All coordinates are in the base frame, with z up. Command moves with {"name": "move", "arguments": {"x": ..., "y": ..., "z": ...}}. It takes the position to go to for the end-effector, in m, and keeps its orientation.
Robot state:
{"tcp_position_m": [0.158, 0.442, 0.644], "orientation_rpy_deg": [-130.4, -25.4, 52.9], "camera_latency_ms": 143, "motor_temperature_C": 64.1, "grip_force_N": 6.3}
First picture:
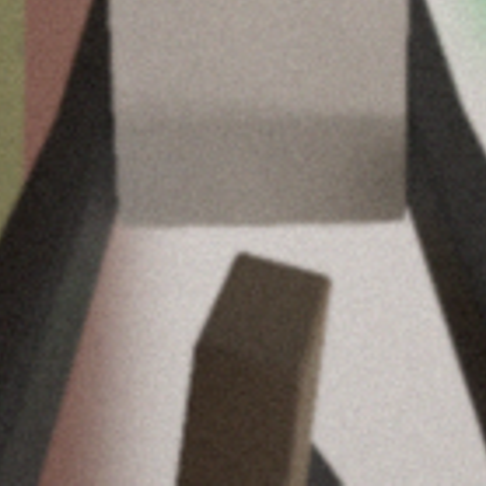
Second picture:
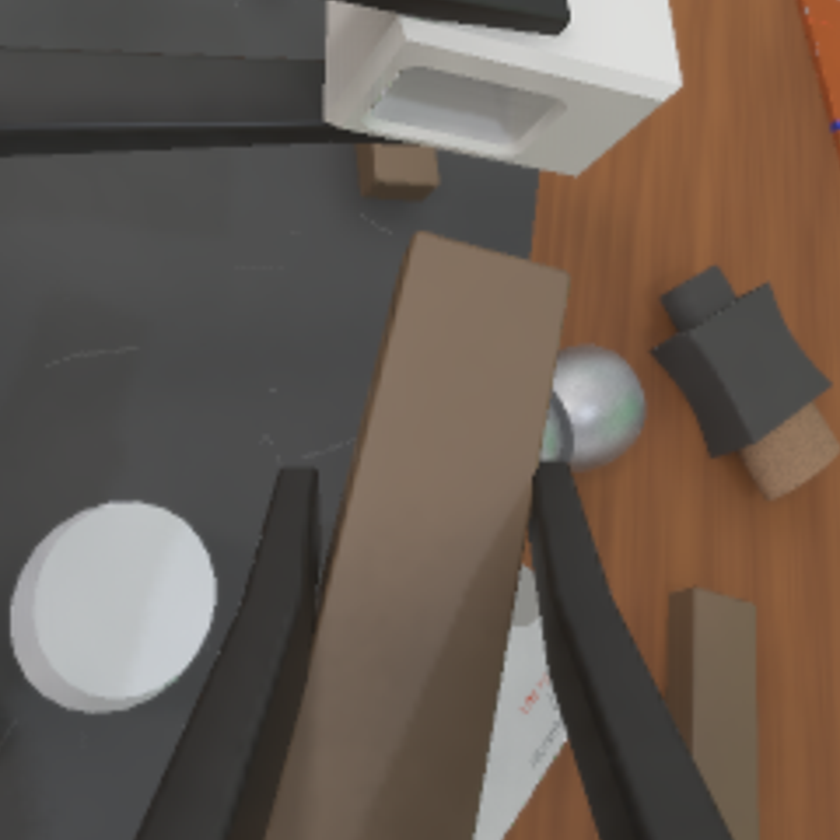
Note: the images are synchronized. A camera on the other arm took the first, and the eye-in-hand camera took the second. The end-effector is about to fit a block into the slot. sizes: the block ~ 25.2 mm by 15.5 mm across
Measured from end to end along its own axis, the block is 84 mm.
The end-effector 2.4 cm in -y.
{"name": "move", "arguments": {"x": 0.158, "y": 0.418, "z": 0.644}}
